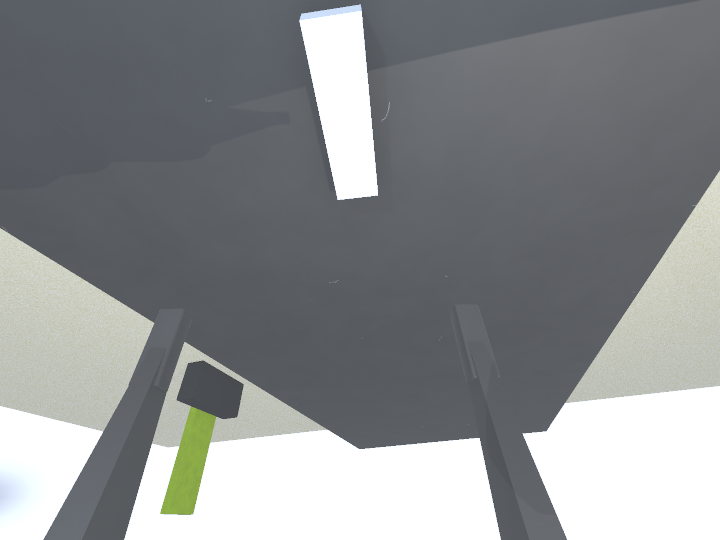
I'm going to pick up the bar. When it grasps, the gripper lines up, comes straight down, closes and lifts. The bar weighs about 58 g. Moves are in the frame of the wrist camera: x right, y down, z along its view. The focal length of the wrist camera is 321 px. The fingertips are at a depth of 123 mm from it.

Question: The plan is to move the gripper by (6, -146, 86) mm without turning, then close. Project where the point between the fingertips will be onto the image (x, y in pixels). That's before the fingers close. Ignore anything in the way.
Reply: (346, 71)

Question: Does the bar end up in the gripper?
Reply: Yes.
